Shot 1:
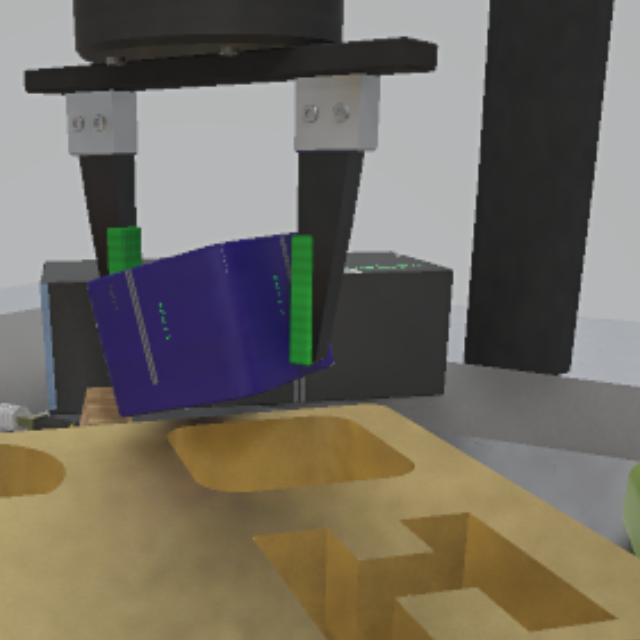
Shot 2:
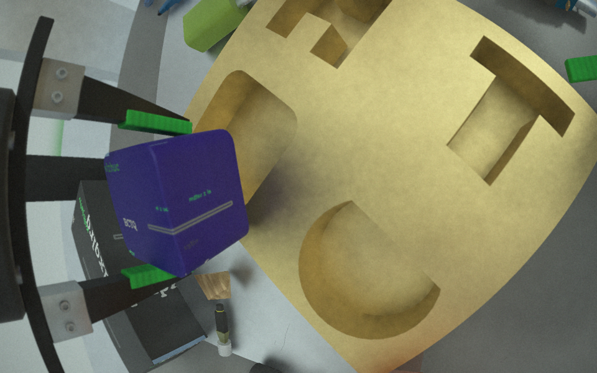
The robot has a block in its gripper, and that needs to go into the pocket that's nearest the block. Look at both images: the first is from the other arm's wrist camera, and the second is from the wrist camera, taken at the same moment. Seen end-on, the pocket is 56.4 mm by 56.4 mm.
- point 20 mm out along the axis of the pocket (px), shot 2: [203, 129]
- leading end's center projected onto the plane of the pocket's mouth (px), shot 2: [219, 184]
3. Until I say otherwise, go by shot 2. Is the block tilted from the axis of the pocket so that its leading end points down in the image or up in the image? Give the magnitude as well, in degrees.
up, 15 deg
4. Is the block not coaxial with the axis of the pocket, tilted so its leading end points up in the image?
yes
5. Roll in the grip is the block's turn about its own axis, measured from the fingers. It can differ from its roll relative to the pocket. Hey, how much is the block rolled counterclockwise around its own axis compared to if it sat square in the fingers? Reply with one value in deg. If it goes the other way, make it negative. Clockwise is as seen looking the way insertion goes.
0
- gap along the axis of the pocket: 10.7 mm
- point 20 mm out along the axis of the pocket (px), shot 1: [285, 375]
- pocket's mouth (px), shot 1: [283, 449]
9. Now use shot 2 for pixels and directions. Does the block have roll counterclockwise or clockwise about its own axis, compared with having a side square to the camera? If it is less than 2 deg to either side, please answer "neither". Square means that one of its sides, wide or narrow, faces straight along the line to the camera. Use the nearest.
clockwise
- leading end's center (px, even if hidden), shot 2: [203, 184]
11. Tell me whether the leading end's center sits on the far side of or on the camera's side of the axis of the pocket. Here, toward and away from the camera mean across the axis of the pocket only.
far side
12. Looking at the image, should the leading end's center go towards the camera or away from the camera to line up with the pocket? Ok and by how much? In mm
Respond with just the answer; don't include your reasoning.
towards, 6.5 mm
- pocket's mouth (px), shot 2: [233, 136]
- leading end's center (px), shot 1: [228, 390]
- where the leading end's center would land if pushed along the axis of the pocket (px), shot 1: [228, 426]
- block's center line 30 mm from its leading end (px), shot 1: [204, 285]
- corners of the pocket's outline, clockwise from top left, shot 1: [159, 428], [343, 413], [430, 473], [206, 495]
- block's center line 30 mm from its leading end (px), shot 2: [152, 204]
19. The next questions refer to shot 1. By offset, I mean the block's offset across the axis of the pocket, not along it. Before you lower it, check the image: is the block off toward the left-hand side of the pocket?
Yes
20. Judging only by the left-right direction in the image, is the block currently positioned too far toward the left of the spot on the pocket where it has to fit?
Yes
